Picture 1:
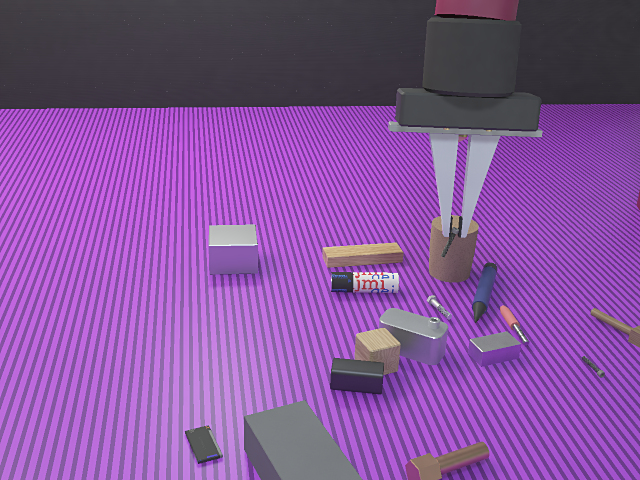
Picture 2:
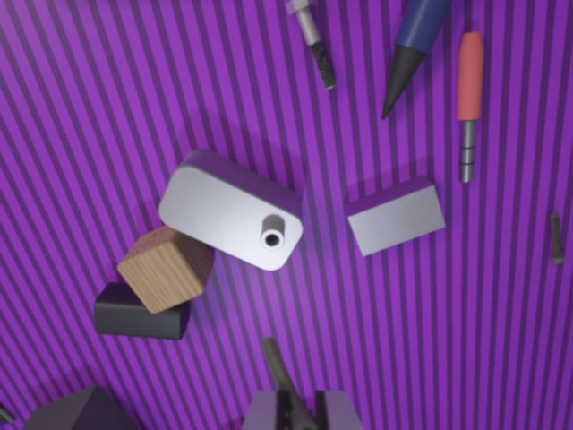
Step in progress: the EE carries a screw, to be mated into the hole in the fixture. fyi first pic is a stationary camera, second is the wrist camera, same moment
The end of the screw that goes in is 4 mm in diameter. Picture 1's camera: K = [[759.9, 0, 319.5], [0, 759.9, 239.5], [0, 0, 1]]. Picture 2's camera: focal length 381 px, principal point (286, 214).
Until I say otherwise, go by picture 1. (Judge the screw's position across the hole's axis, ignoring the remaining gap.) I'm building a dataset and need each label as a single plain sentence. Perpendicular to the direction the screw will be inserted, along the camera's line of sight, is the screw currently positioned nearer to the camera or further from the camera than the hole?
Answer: It is positioned further from the camera.
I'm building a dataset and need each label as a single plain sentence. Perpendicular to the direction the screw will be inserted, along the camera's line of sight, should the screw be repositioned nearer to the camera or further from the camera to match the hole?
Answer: It should be repositioned nearer to the camera.
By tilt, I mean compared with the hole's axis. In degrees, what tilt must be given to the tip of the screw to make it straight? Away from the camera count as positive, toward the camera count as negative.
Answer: +5°
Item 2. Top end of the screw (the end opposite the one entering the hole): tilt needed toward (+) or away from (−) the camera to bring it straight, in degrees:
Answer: 5°
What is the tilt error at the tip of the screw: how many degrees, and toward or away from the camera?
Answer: 5° toward the camera
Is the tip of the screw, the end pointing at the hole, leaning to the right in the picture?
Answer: No
